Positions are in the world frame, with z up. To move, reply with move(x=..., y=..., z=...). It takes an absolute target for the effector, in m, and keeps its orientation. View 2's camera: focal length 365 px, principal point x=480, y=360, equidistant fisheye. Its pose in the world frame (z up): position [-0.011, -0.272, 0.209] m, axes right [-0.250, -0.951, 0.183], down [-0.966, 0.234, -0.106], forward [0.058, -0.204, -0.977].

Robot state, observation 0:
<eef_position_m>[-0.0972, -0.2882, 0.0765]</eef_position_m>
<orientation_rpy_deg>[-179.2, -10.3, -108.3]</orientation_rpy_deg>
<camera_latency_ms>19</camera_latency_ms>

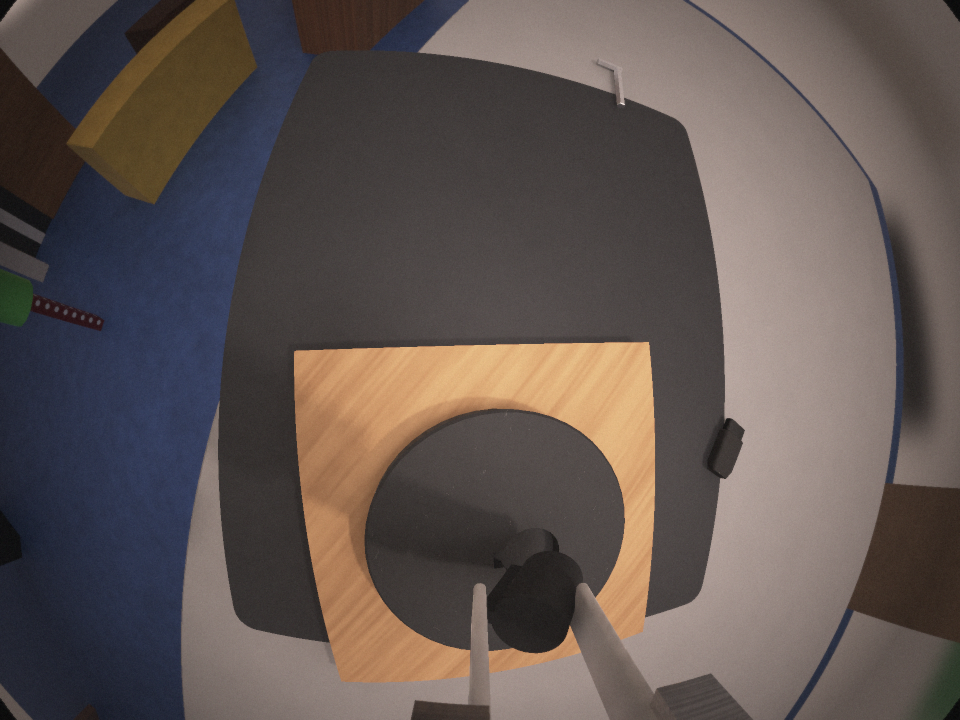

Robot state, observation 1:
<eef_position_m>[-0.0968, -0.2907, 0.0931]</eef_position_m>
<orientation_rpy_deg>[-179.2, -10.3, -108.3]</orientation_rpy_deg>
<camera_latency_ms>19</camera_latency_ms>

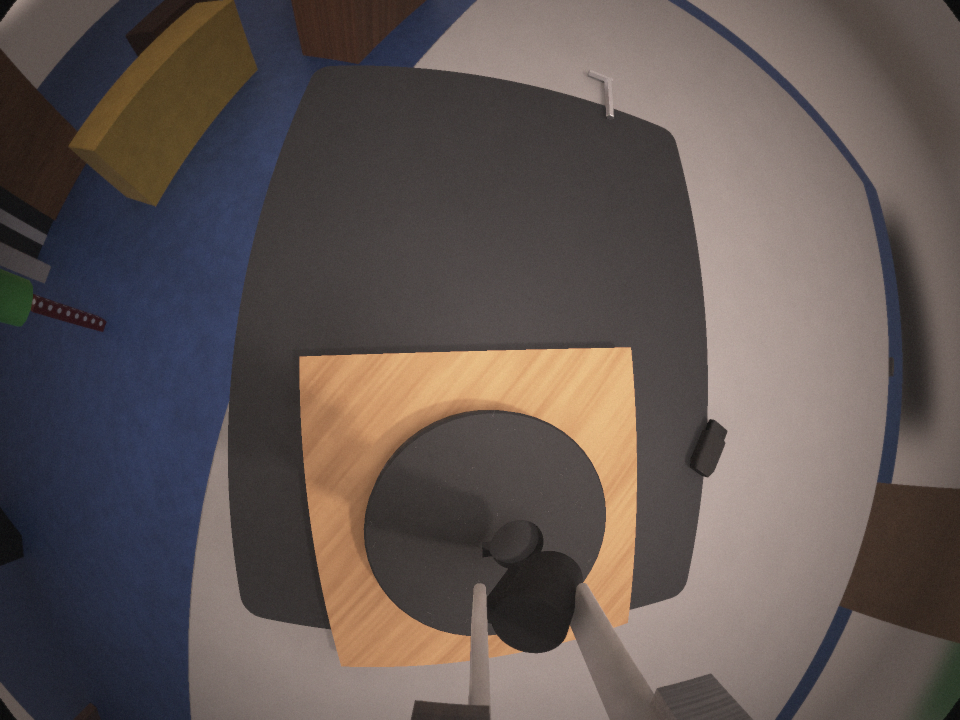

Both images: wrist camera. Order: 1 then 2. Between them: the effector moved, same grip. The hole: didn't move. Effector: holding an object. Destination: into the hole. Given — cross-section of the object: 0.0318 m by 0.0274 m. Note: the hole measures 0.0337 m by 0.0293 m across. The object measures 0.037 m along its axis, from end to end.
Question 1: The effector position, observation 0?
[-0.0972, -0.2882, 0.0765]
